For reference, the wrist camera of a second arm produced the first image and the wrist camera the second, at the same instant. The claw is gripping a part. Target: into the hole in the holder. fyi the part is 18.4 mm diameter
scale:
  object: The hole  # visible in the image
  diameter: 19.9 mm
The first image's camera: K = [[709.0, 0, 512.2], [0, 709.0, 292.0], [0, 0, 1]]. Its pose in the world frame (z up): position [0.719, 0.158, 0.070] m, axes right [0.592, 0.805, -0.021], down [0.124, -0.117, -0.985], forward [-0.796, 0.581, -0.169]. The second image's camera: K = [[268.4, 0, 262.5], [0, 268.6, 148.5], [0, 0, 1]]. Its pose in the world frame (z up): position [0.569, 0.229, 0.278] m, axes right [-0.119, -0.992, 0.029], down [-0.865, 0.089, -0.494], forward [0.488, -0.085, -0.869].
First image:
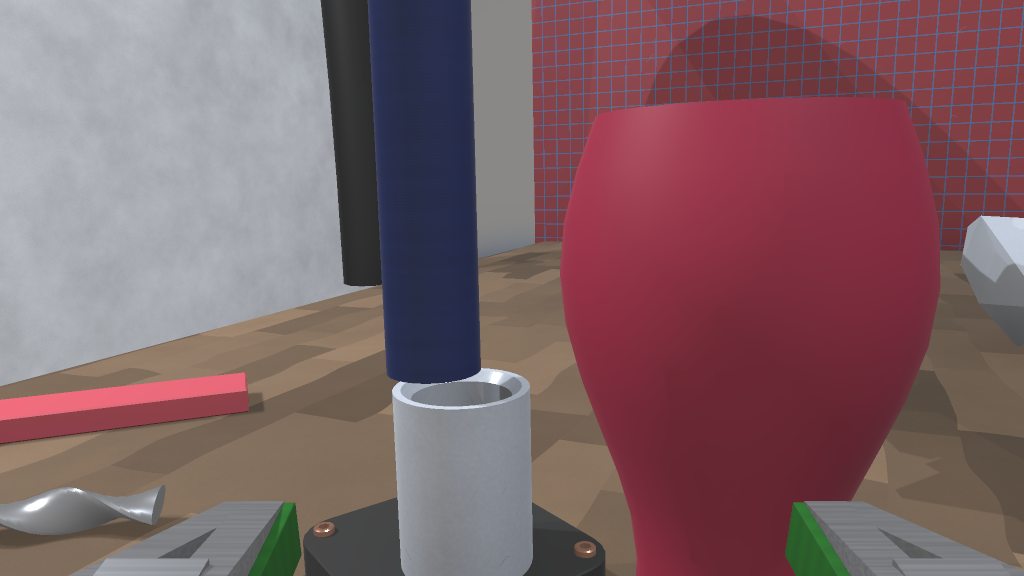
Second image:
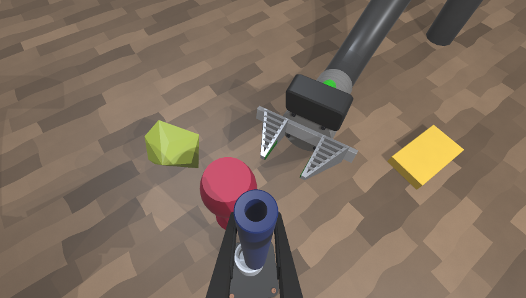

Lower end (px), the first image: (434, 369)
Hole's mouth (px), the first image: (461, 386)
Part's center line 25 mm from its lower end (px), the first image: (429, 242)
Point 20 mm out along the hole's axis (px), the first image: (458, 286)
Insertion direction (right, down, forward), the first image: [0.02, 0.99, 0.17]
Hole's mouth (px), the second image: (249, 255)
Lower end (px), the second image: (255, 258)
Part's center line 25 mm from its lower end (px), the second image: (255, 253)
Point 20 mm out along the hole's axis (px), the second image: (249, 252)
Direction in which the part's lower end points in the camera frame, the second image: [-0.03, 0.49, 0.87]
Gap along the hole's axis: 4 mm
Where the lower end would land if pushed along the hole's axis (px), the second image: (255, 258)
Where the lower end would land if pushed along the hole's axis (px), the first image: (434, 387)

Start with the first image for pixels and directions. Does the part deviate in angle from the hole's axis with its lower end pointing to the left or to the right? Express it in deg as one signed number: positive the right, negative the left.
0

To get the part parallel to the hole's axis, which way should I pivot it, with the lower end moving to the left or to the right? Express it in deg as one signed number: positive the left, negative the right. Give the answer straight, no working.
0
